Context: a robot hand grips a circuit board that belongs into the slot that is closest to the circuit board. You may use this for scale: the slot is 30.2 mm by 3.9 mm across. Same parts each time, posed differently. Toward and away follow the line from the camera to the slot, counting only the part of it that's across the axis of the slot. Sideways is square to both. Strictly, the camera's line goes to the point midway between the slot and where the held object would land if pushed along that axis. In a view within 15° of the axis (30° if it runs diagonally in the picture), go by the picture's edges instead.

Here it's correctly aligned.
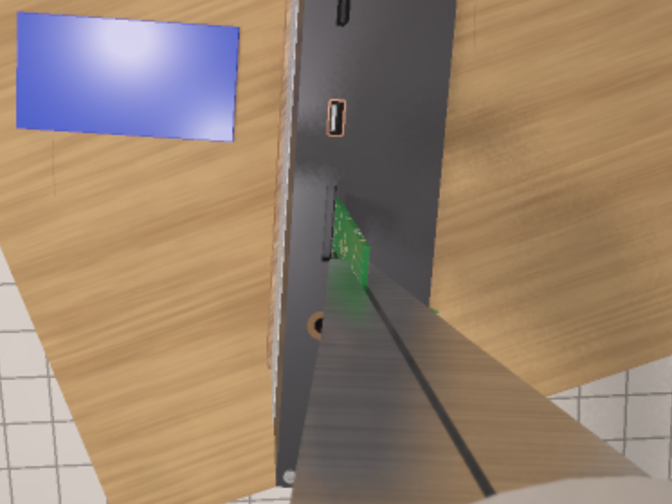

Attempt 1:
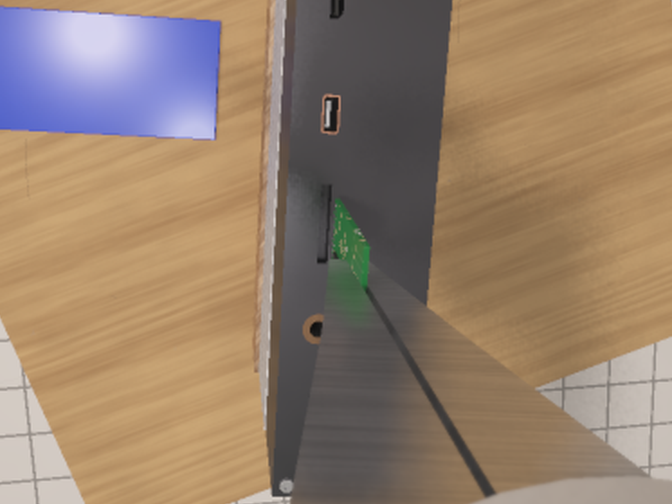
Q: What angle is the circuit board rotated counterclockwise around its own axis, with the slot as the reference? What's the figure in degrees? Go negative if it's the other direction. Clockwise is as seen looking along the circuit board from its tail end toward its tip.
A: 0
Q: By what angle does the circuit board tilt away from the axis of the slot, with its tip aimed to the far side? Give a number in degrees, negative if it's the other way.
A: 2
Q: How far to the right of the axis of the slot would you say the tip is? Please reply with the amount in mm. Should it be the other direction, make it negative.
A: 1
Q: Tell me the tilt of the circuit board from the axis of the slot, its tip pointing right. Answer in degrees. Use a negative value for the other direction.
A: 2
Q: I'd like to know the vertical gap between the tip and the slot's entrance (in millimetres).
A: 11 mm

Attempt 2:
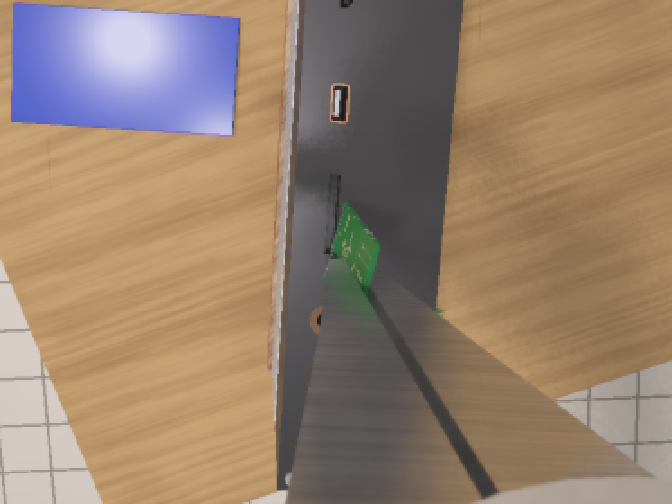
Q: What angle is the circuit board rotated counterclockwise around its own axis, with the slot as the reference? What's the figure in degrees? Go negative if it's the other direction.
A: -11
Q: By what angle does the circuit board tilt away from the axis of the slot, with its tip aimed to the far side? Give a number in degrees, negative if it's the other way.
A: 1
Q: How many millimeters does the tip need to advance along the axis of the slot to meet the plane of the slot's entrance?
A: Hard to tell from nearly end-on: probably 1 to 24 mm. A side view would settle it.

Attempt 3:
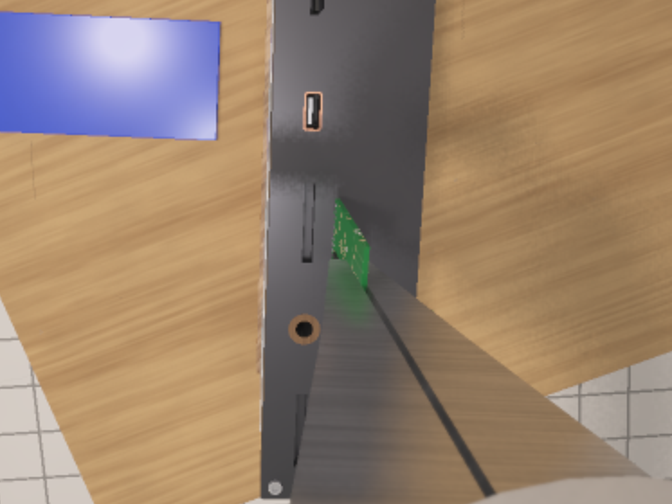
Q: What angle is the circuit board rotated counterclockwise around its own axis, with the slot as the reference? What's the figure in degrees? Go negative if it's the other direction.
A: -1
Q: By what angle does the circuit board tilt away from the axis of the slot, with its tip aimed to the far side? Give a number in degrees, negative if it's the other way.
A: 0
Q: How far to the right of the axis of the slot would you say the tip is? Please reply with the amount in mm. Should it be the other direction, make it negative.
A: 7
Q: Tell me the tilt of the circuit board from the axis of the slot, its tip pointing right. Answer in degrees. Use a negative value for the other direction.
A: 0
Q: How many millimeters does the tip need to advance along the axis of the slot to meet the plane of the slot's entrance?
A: Hard to tell at this size: probably 0 to 22 mm. A closer look would help.

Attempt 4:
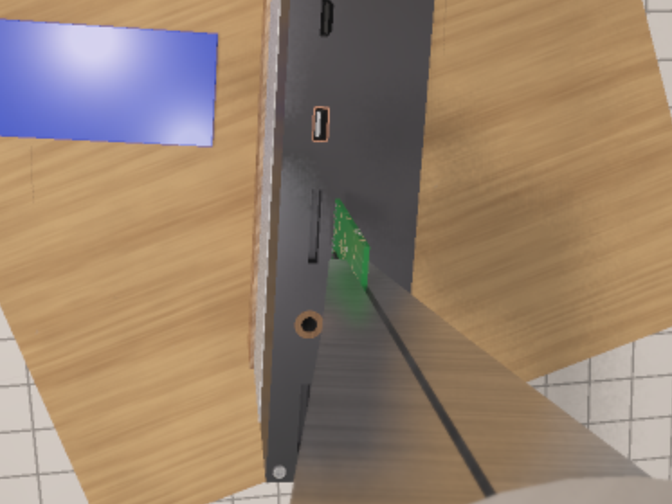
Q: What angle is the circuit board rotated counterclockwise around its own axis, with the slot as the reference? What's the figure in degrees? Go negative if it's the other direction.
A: 0
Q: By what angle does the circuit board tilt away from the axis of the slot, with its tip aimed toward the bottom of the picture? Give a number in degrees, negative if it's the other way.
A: 0
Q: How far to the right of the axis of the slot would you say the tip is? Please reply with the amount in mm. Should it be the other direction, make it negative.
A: 3
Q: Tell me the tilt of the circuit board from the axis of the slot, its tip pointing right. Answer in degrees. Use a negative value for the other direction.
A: 4
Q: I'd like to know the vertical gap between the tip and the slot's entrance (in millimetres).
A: 27 mm
